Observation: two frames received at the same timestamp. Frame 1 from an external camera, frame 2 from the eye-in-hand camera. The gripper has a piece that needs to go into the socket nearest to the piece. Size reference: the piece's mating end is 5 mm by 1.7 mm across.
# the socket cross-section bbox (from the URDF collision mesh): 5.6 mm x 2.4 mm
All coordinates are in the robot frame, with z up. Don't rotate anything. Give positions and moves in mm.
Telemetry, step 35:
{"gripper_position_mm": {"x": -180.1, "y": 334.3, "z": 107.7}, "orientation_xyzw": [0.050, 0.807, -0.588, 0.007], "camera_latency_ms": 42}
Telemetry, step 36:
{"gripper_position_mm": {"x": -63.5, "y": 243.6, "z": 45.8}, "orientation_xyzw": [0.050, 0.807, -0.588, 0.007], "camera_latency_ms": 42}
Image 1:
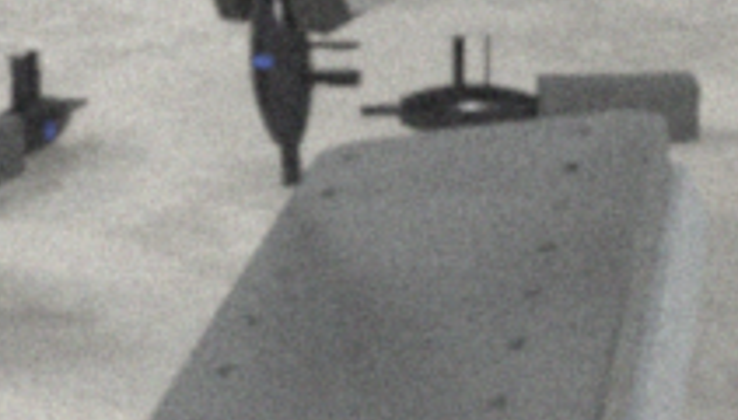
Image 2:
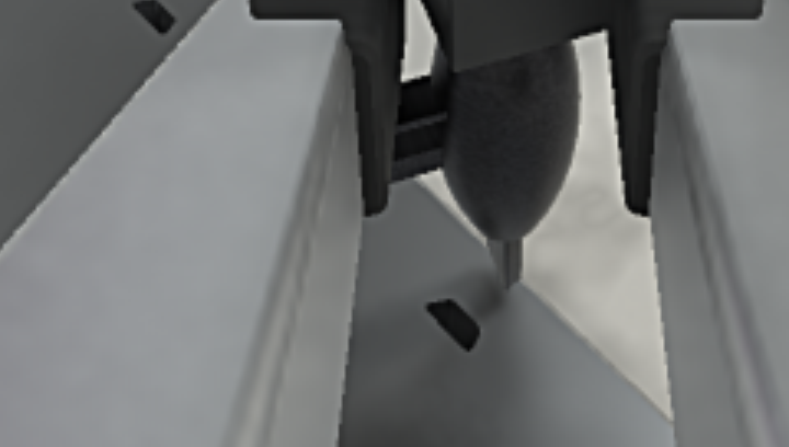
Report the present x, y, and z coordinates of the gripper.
{"x": -63.5, "y": 243.6, "z": 45.8}

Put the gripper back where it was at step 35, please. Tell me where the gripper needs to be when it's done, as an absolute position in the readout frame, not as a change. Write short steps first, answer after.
Now at {"x": -63.5, "y": 243.6, "z": 45.8}
Move by {"x": -116.6, "y": 90.7, "z": 61.9}
x: -63.5 - 116.6 = -180.1
y: 243.6 + 90.7 = 334.3
z: 45.8 + 61.9 = 107.7
Final answer: {"x": -180.1, "y": 334.3, "z": 107.7}

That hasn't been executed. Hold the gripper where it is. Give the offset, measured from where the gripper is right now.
{"x": 0.0, "y": 0.0, "z": 0.0}
